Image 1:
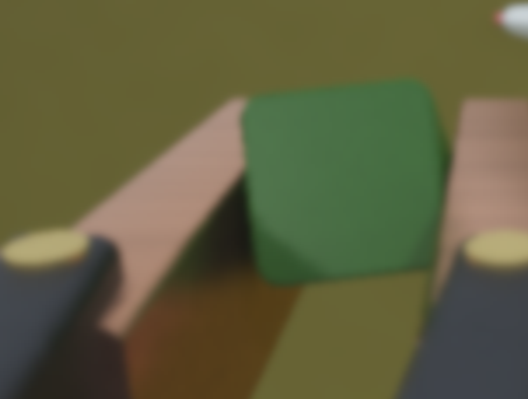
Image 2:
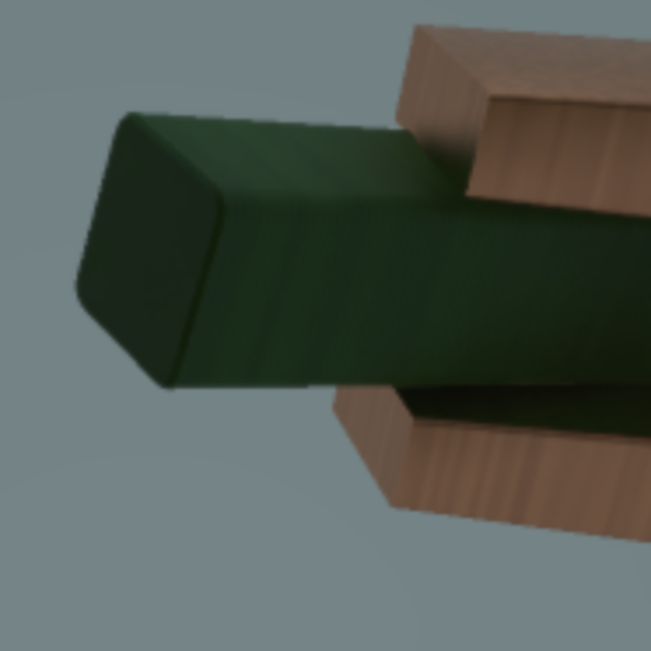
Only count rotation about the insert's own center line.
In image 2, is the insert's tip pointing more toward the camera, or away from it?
toward
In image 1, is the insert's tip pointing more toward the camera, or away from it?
away
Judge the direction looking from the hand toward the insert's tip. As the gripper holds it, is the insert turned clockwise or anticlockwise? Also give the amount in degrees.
7° anticlockwise
